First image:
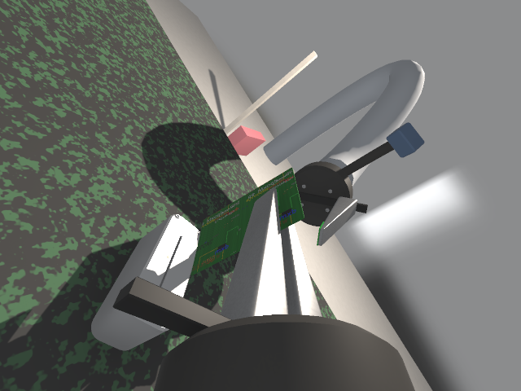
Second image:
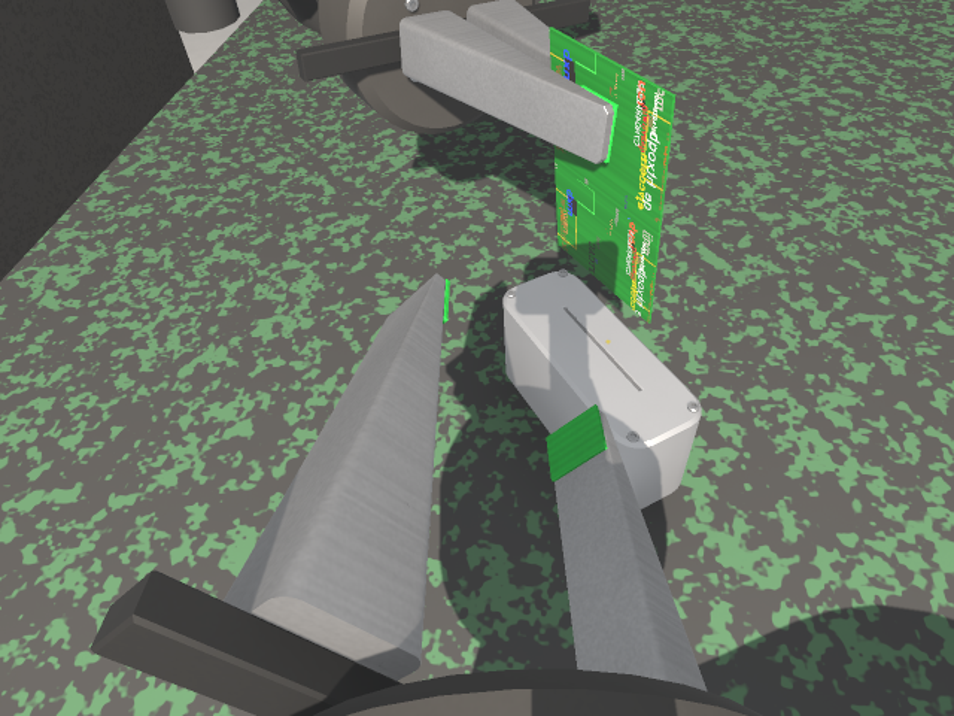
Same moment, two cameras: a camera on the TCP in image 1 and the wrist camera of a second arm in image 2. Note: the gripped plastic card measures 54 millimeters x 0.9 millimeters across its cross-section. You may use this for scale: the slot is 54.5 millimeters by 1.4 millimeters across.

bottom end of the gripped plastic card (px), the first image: [198, 244]
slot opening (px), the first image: [171, 259]
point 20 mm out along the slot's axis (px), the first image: [187, 248]
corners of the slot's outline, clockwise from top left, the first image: [180, 236], [181, 237], [160, 288], [159, 287]
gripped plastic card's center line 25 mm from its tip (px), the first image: [223, 230]
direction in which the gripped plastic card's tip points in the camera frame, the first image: [-0.82, 0.47, 0.33]
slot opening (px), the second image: [600, 345]
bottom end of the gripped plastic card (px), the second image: [601, 281]
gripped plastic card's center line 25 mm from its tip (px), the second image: [602, 229]
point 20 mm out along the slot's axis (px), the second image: [604, 309]
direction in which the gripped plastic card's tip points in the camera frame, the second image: [0.12, 0.63, 0.76]
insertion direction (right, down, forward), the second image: [0.06, 0.68, 0.73]
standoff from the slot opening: 32.3 mm
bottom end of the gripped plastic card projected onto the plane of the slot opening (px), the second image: [595, 341]
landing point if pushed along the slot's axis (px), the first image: [170, 262]
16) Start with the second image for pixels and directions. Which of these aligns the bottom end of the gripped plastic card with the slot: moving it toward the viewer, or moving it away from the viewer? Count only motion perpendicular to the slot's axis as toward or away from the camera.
toward
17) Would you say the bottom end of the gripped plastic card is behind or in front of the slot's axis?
behind
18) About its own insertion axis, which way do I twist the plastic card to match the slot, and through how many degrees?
Clockwise, through 4 degrees.
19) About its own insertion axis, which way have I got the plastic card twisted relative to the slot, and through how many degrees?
Counterclockwise, through 4 degrees.
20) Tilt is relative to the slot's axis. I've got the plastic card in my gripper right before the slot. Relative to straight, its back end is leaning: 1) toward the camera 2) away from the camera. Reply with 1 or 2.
1
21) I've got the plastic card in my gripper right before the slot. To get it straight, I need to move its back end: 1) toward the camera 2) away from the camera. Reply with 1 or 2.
2
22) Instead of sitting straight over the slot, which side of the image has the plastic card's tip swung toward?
Right
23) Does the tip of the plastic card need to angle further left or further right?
Further left
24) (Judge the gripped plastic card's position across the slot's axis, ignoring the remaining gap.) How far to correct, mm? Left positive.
-2.1 mm
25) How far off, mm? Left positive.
2.1 mm
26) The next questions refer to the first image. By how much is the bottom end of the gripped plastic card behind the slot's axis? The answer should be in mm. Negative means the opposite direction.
-2.5
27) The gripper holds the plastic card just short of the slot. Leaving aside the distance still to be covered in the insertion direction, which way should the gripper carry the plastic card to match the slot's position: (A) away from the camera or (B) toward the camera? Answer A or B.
A
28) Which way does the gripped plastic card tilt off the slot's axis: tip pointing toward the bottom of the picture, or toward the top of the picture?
up
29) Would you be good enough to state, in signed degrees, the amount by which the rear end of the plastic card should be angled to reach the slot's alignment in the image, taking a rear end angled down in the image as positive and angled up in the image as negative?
-4°
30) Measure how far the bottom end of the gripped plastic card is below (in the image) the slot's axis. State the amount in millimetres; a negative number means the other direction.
1.6
